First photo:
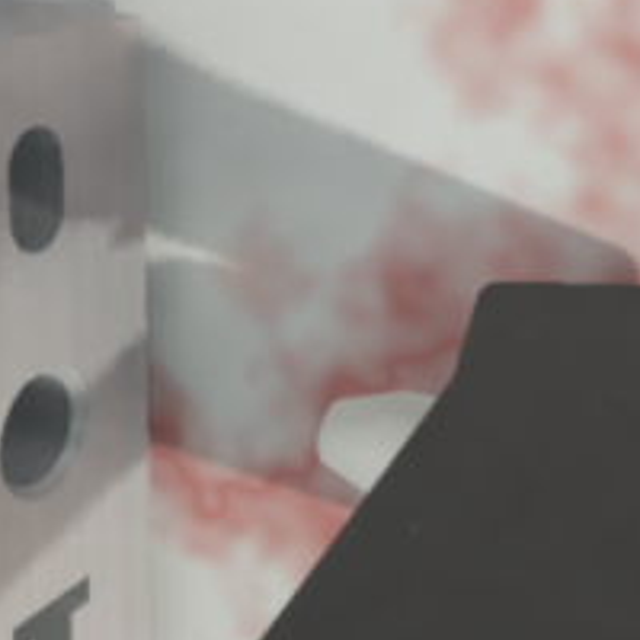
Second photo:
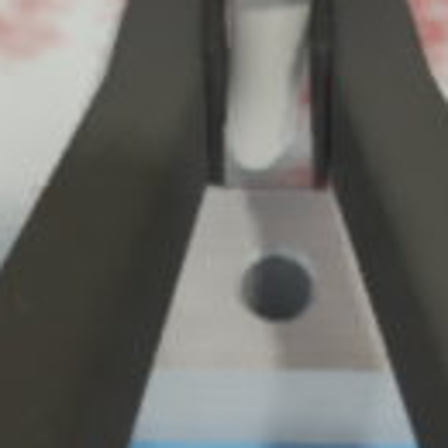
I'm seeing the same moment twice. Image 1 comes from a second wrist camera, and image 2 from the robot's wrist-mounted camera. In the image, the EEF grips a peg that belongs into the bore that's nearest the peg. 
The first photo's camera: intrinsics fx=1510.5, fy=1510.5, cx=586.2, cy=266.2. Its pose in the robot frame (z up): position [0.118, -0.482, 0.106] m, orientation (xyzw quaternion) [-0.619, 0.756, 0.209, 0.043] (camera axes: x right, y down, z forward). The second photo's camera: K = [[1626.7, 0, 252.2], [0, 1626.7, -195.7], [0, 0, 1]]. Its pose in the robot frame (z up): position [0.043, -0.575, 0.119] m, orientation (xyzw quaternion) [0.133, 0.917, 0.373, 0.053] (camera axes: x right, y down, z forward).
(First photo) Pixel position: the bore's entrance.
(46, 432)

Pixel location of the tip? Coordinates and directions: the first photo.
(333, 431)

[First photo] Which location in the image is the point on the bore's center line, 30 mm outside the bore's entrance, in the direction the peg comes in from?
(392, 513)

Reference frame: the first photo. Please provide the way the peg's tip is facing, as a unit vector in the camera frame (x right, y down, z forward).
[-0.94, -0.19, 0.28]

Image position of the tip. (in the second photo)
(255, 151)

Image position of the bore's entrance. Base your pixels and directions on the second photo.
(277, 283)

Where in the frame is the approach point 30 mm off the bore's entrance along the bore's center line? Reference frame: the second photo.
(289, 146)

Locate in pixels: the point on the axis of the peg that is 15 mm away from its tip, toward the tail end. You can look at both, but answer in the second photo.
(264, 73)

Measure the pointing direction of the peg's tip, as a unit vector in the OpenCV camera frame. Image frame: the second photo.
[-0.06, 0.72, 0.69]

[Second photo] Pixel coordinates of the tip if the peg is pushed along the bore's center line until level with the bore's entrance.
(248, 255)

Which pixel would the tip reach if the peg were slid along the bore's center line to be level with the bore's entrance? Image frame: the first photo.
(75, 374)

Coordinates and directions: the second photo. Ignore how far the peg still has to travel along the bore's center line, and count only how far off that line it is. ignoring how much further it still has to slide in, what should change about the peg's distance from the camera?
make it closer

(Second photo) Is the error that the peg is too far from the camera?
Yes

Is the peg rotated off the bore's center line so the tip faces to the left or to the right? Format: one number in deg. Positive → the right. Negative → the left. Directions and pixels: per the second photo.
-1
